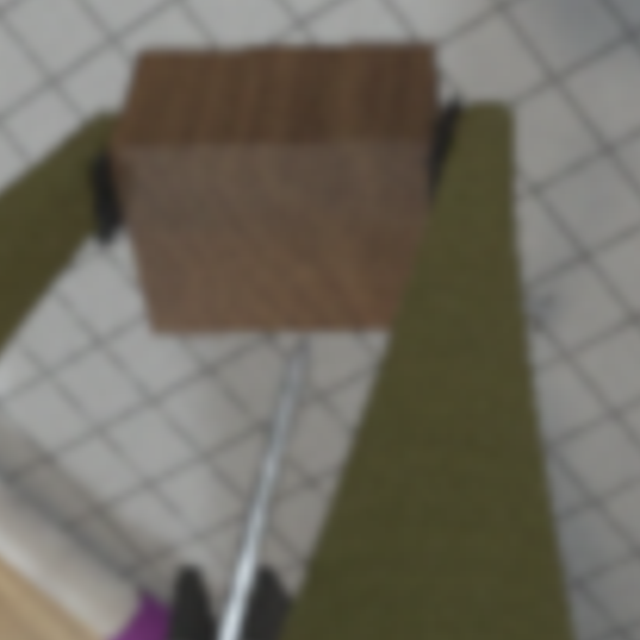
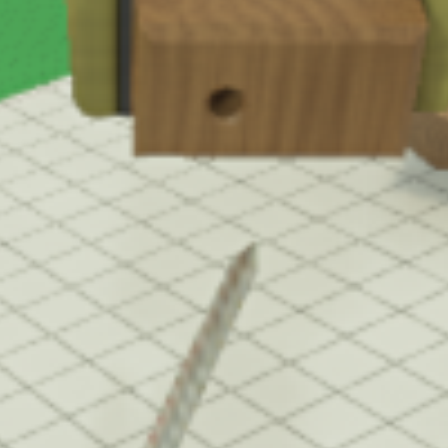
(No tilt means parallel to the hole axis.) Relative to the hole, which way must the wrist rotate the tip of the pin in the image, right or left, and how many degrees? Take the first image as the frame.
Left, 18 degrees
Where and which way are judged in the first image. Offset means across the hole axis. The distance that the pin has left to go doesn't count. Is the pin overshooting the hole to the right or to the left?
right
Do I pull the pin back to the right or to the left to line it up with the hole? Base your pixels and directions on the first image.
left
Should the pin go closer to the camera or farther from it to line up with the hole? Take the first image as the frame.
Closer
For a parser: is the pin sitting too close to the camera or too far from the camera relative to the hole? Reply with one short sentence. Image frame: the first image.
It is too far from the camera.
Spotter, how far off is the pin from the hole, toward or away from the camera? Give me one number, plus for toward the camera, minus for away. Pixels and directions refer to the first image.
-7 mm
